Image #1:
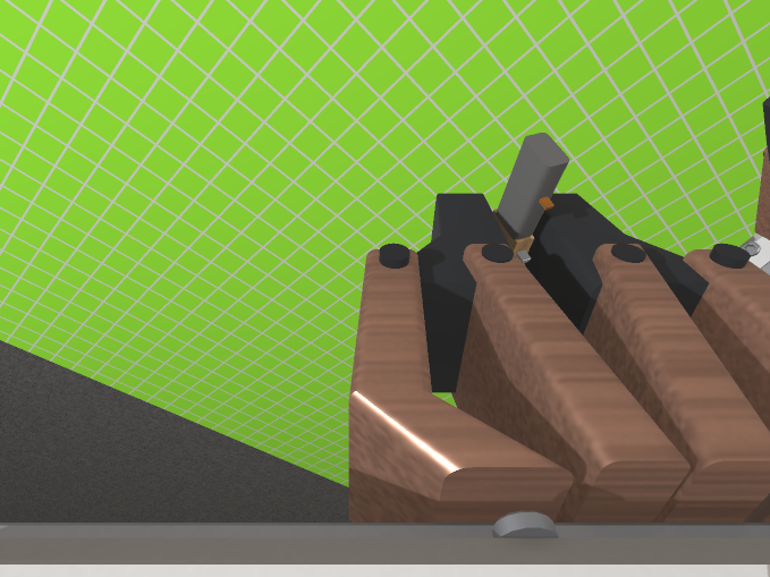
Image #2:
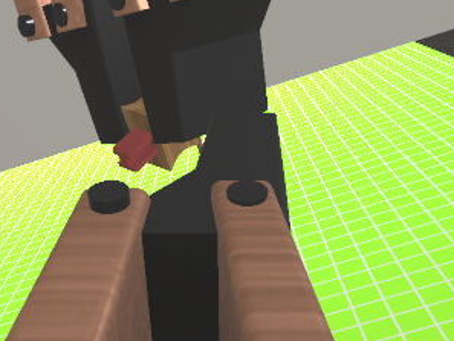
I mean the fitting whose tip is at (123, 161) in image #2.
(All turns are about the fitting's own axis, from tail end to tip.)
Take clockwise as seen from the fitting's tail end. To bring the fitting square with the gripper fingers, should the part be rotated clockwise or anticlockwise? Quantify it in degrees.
19 degrees clockwise
